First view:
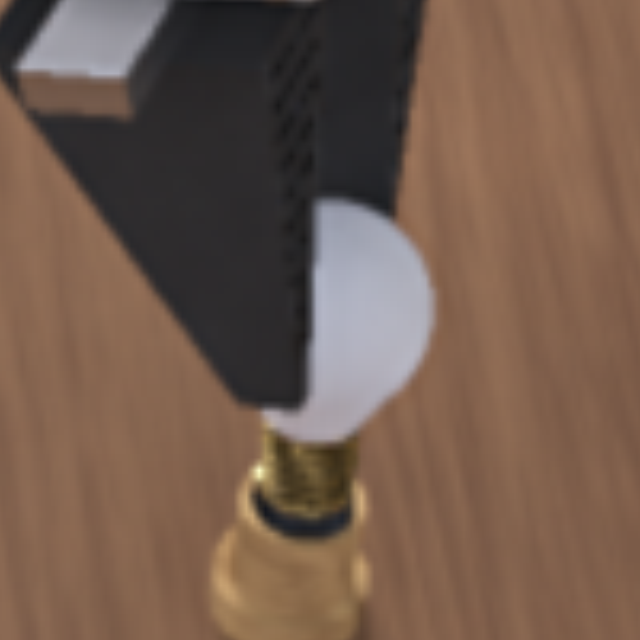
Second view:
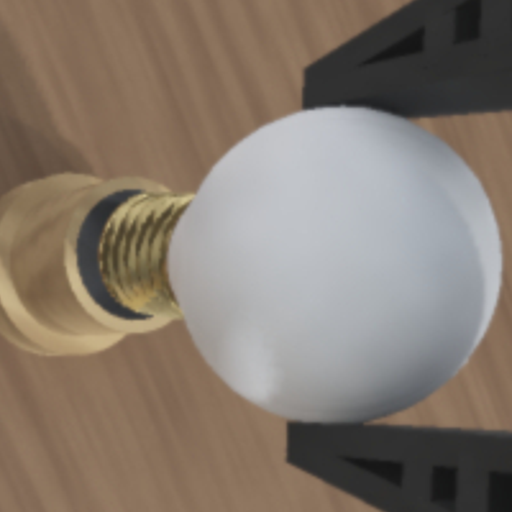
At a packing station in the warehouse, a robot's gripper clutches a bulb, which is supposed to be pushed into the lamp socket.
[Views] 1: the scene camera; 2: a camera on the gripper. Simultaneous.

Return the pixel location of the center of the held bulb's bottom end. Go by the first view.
(306, 488)
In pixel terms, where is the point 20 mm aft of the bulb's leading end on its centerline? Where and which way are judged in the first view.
(318, 358)
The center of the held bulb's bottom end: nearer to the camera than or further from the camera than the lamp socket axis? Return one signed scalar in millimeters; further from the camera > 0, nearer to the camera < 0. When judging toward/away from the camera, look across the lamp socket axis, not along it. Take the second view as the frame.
-0.1
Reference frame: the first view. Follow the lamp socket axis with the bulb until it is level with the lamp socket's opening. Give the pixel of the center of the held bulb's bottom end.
(304, 501)
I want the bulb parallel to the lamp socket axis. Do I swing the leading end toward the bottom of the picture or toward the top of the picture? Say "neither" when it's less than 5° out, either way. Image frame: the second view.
Down
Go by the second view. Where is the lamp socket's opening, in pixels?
(134, 255)
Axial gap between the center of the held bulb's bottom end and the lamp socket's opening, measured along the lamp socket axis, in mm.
2.5 mm
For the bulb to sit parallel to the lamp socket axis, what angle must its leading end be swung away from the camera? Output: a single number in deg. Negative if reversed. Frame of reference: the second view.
4
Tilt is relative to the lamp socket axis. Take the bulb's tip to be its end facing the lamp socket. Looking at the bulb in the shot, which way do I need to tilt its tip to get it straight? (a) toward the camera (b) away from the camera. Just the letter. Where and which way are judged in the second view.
b
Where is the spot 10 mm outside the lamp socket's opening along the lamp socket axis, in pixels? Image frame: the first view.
(313, 446)
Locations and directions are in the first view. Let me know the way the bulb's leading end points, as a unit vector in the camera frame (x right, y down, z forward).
[-0.04, 0.73, 0.68]
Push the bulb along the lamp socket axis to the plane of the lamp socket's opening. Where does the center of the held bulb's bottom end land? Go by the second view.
(133, 255)
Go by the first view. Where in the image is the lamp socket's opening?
(303, 501)
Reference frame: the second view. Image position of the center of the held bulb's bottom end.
(146, 253)
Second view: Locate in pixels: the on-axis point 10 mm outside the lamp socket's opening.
(186, 246)
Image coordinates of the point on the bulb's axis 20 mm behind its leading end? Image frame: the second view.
(278, 263)
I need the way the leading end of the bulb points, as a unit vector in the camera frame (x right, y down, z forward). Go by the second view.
[-0.49, -0.15, 0.86]
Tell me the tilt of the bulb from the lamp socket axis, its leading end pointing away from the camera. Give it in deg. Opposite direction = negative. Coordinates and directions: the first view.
-8
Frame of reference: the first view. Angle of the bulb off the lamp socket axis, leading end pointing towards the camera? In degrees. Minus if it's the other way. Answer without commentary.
8
